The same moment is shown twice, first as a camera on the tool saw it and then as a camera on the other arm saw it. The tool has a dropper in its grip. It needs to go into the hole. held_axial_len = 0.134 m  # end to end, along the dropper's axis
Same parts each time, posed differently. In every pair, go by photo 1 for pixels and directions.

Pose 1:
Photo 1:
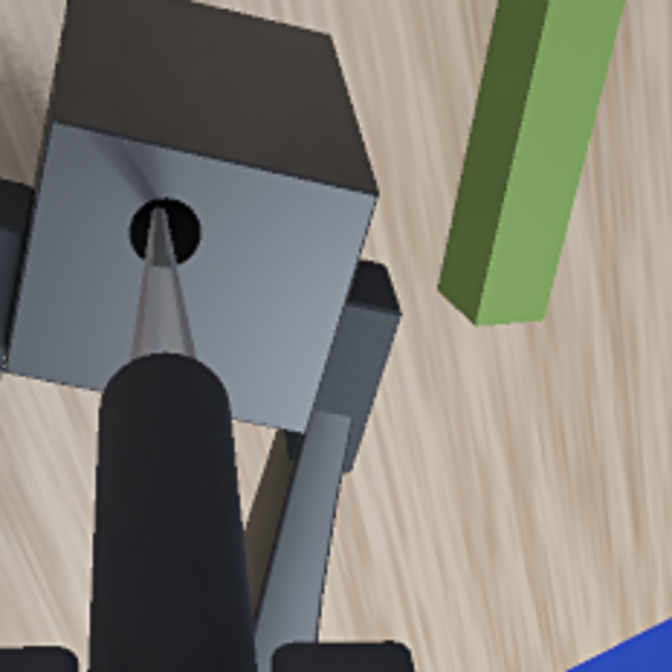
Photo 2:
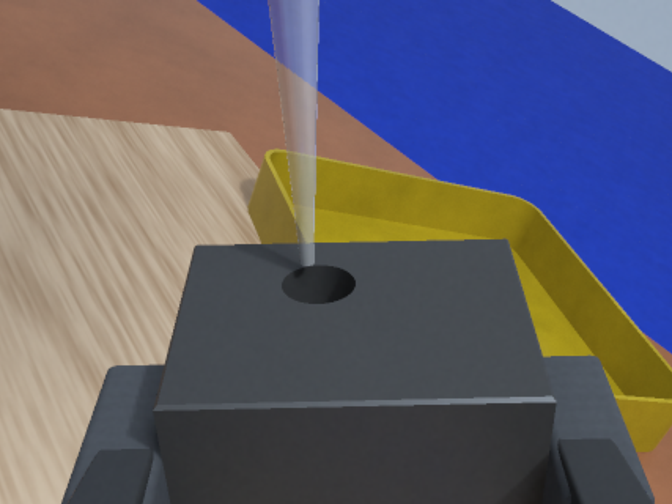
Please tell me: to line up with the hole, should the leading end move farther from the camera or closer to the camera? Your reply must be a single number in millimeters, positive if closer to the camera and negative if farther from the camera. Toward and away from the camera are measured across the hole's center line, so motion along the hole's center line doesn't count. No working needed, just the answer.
-2.9
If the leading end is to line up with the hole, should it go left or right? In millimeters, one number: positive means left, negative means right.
-0.7
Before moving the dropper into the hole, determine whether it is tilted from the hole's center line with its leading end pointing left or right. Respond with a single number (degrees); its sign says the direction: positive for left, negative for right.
0
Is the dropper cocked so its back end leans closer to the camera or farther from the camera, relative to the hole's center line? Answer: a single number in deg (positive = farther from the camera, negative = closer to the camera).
-1
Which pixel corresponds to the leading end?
(158, 213)

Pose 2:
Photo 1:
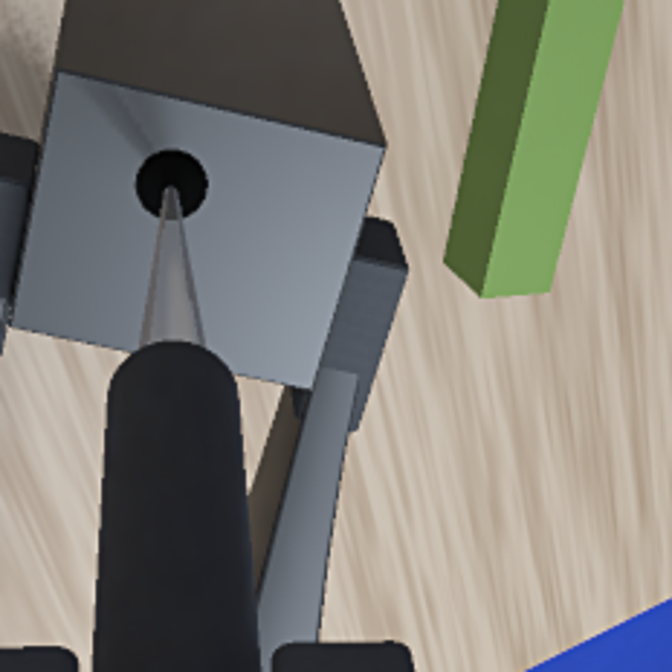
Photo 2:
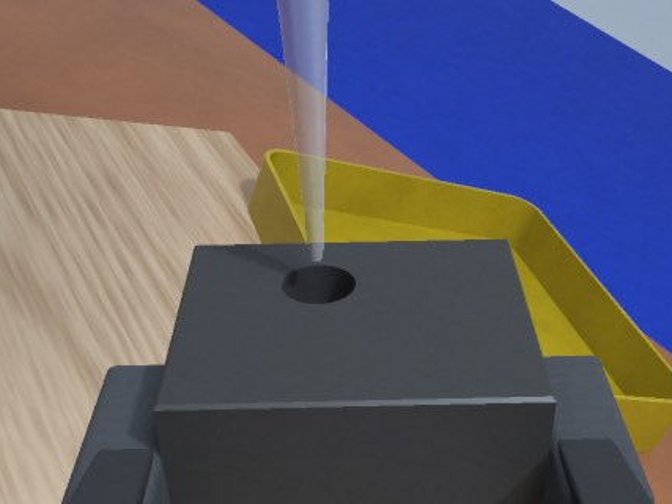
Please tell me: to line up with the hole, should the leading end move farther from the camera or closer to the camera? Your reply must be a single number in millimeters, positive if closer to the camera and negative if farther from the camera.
-0.2
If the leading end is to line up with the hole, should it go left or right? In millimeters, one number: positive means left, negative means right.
-0.1
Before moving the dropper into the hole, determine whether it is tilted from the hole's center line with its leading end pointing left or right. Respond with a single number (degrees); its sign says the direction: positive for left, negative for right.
0
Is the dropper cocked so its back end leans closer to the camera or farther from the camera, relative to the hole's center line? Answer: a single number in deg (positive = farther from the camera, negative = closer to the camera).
0
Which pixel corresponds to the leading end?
(170, 193)

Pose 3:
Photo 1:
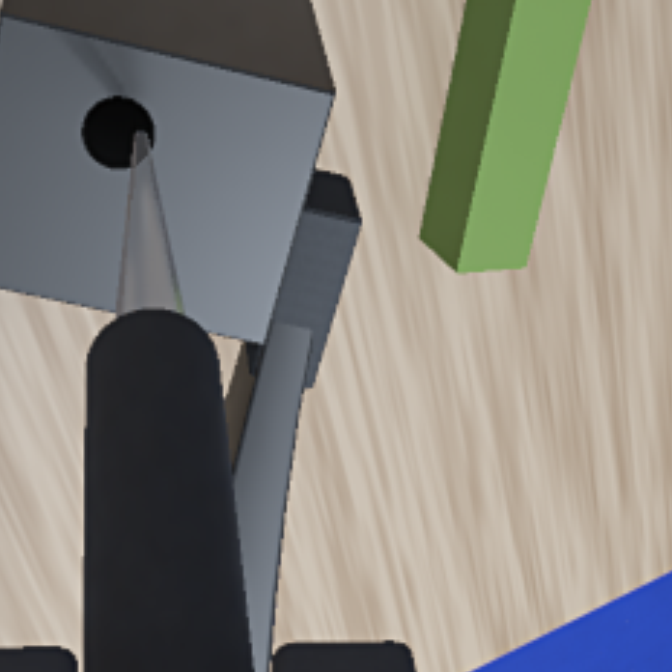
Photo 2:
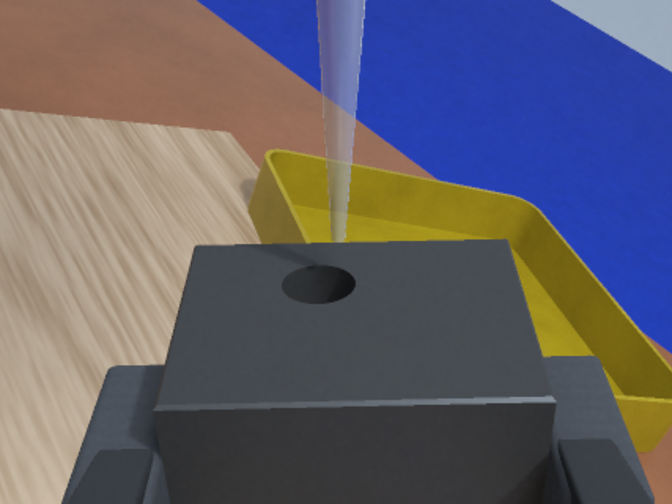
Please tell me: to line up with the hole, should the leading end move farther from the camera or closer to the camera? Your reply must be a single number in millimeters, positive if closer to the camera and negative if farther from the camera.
-1.3
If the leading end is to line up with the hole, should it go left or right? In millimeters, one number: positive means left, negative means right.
+2.7
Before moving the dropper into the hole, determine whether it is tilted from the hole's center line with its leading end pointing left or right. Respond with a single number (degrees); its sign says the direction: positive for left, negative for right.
+2
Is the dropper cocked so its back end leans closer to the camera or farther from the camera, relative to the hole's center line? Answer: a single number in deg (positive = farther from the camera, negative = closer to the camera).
+3
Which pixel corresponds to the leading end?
(141, 138)

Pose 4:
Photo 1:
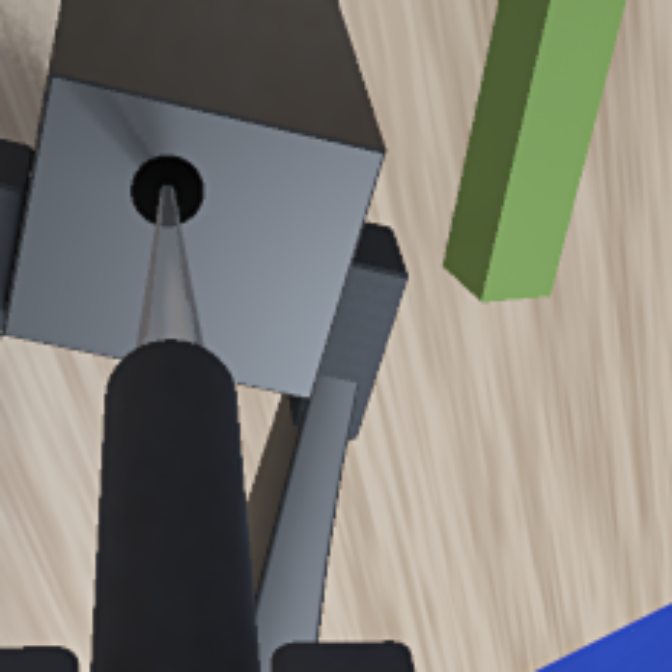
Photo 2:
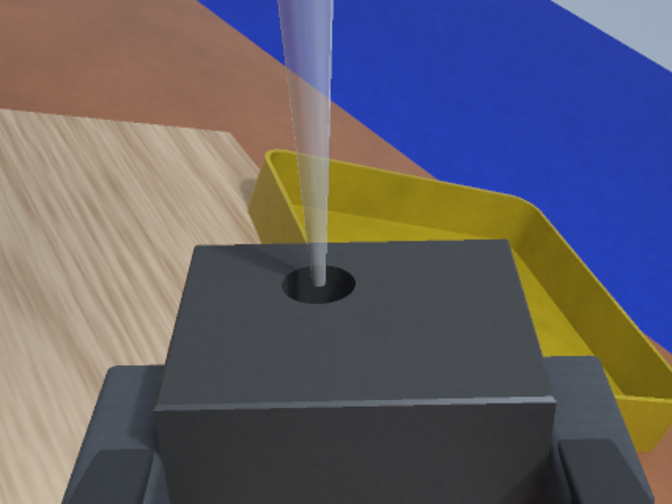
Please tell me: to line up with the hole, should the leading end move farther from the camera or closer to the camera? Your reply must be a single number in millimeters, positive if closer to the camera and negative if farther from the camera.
0.0
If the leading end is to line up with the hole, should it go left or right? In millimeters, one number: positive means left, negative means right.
0.0
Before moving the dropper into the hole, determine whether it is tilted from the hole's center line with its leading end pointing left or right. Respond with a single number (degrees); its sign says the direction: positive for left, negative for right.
0
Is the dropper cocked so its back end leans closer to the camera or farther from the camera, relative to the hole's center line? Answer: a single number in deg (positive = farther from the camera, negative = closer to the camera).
0
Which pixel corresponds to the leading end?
(167, 191)
